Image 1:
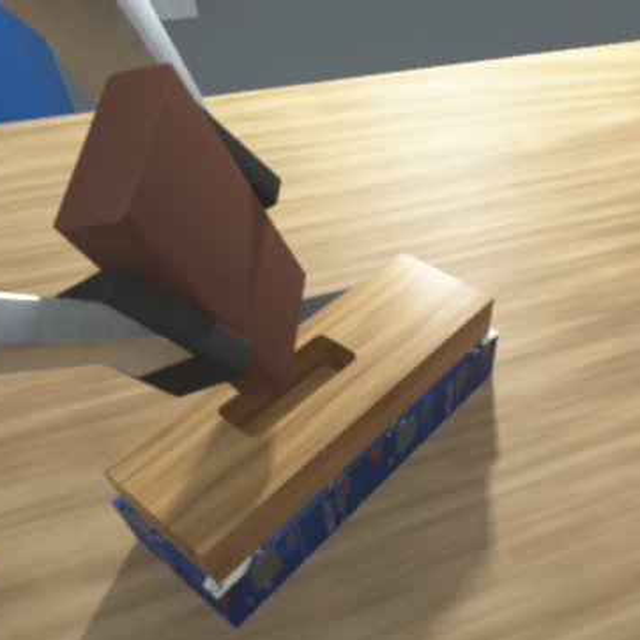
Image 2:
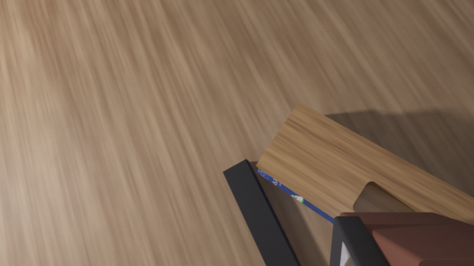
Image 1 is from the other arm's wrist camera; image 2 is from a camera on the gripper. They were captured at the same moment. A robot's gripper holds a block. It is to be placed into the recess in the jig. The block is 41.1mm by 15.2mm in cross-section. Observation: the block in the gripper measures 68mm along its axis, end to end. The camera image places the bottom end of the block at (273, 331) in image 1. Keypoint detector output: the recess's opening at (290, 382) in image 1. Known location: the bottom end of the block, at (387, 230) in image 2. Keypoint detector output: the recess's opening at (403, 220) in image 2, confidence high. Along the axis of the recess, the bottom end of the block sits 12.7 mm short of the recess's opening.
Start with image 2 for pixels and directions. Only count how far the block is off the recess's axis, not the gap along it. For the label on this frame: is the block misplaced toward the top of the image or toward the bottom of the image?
Bottom

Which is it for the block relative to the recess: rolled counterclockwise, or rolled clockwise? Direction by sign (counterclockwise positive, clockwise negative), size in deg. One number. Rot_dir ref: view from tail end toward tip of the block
34

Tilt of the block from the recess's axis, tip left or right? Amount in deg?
left, 16 degrees

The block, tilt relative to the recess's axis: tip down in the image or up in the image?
up

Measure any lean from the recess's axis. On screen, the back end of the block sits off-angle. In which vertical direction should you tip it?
Up

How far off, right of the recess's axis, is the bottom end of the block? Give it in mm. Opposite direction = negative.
-8.2
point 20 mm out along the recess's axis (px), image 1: (278, 332)
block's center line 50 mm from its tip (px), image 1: (171, 207)
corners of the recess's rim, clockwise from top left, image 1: (213, 411), (320, 332), (360, 356), (254, 441)
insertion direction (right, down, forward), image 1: [-0.02, 0.63, 0.77]
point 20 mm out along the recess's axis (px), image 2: (410, 218)
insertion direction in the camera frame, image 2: [0.28, 0.26, 0.93]
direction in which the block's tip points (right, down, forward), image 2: [0.00, 0.05, 1.00]
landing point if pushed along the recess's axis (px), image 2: (385, 230)
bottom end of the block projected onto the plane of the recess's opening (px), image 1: (281, 362)

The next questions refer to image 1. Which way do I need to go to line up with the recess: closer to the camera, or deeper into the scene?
Closer to the camera.
